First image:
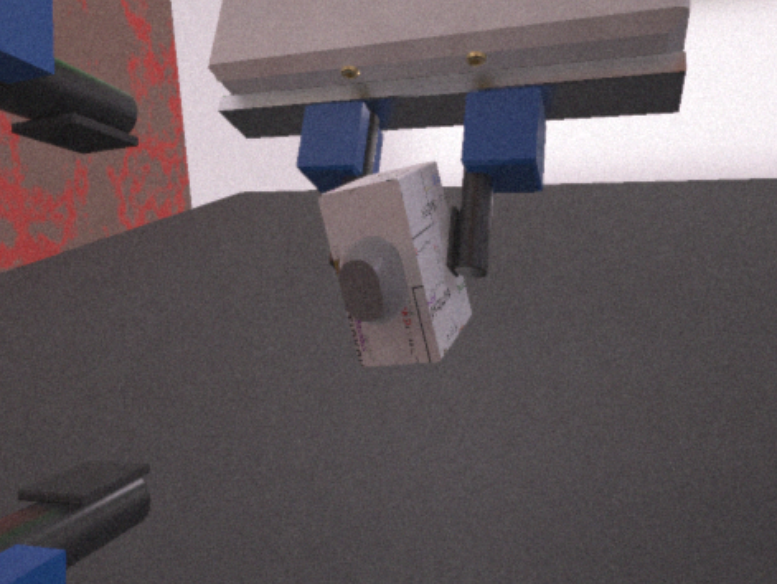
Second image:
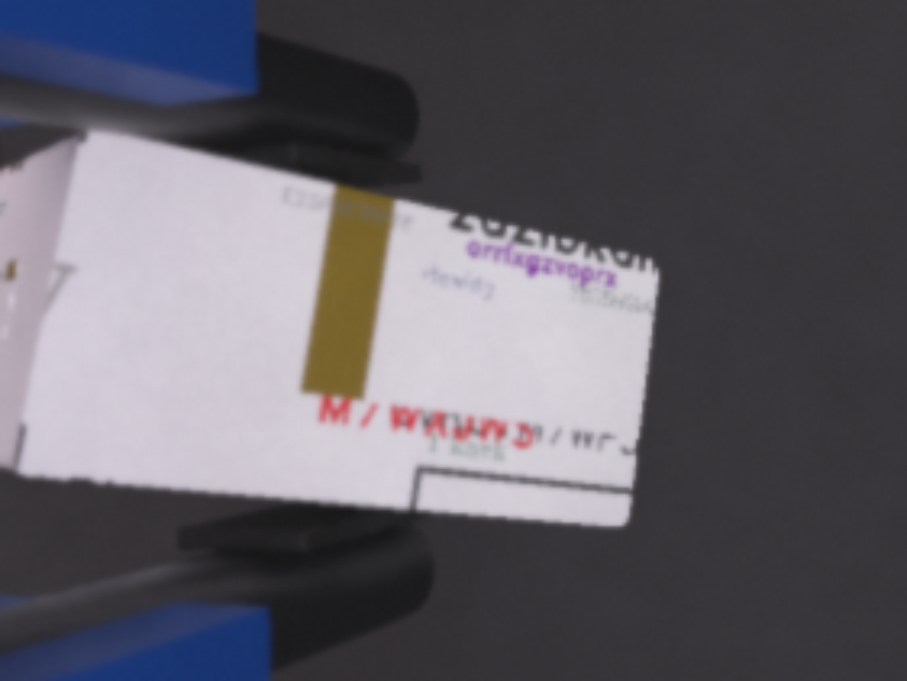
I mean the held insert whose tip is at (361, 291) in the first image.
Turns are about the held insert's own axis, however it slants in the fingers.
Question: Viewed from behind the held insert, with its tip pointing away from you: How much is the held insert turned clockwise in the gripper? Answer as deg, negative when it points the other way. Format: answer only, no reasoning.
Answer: 11
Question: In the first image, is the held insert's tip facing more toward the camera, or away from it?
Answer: toward
